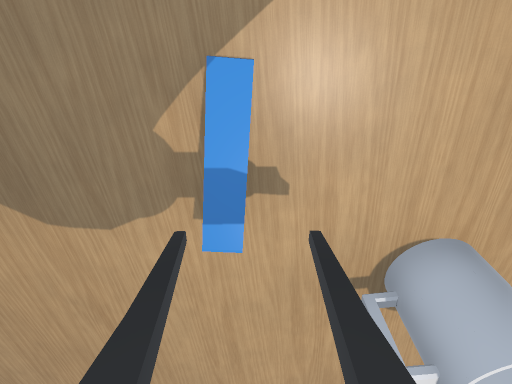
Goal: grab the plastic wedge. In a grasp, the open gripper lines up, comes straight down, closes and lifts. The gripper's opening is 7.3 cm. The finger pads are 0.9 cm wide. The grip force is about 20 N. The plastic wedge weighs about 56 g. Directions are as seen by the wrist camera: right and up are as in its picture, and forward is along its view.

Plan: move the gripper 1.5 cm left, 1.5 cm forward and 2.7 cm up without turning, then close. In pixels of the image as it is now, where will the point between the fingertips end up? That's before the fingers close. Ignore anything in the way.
[225, 189]

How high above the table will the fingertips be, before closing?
2.2 cm

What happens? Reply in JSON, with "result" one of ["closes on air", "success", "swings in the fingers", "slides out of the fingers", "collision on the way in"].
{"result": "success"}

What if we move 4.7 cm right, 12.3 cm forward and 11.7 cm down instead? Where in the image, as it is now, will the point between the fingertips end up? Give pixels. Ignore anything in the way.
[297, 333]

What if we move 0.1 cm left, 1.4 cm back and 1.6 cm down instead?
[246, 269]

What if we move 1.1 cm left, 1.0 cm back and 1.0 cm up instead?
[228, 219]

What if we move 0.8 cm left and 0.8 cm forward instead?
[235, 233]
